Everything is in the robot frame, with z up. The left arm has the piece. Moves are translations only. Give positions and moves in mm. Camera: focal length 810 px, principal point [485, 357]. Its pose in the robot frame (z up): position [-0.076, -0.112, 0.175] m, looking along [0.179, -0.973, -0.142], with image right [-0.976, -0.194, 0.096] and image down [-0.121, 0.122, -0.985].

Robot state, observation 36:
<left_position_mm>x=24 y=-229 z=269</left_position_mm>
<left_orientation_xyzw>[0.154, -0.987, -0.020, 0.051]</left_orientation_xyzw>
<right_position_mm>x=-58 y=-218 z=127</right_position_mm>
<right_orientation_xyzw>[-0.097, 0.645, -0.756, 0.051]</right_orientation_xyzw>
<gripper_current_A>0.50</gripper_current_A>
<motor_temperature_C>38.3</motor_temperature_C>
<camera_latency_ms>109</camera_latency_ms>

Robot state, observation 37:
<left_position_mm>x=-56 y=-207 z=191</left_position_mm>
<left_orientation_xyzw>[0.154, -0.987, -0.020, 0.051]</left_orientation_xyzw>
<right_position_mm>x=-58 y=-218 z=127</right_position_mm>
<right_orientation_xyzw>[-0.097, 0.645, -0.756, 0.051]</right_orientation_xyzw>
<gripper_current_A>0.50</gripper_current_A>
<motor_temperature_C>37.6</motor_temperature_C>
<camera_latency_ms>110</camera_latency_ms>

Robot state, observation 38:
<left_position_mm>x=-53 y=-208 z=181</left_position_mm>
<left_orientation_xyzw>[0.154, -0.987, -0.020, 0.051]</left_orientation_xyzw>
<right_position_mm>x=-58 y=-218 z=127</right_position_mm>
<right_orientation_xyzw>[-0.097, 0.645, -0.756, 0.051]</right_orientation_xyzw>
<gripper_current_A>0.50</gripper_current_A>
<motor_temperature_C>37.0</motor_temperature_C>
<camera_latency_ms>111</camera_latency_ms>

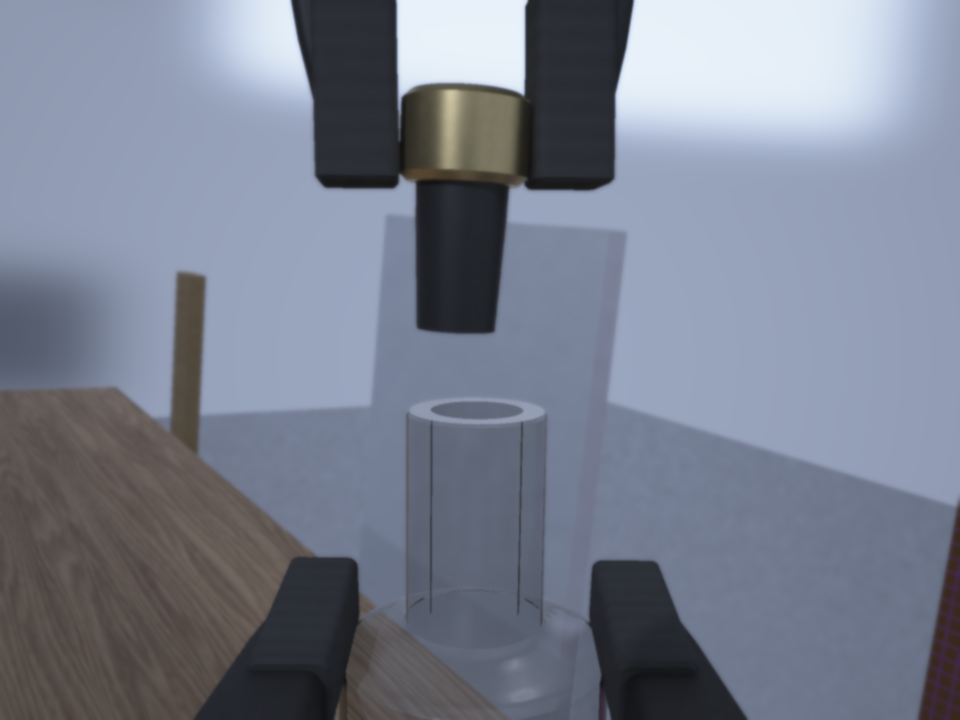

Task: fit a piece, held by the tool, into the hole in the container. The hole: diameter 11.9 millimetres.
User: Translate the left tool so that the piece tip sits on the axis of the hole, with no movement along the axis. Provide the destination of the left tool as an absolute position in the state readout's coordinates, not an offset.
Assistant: x=-55 y=-212 z=181

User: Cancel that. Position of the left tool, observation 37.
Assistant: x=-56 y=-207 z=191
